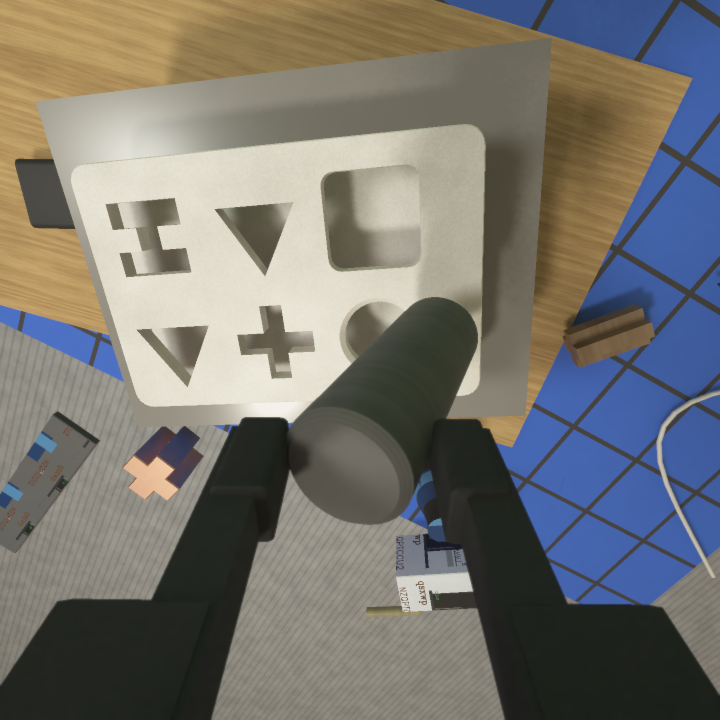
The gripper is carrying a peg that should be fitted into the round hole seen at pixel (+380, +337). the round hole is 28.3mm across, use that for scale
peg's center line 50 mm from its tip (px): x=388, y=406
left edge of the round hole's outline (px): x=344, y=340
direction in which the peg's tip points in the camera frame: [0.39, -0.40, 0.83]
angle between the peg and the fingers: 23°
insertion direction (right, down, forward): [0.08, -0.37, 0.92]
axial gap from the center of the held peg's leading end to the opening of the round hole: 21 mm
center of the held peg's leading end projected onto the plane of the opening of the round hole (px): x=433, y=316
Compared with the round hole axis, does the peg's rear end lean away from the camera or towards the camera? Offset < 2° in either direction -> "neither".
neither
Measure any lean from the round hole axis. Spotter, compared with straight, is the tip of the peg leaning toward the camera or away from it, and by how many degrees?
Toward the camera, 2°
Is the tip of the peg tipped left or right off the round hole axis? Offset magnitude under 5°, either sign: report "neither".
right
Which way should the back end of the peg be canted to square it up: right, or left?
It should be canted right.
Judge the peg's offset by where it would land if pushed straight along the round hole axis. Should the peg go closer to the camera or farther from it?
Farther
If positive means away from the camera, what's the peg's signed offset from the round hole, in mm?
-7 mm
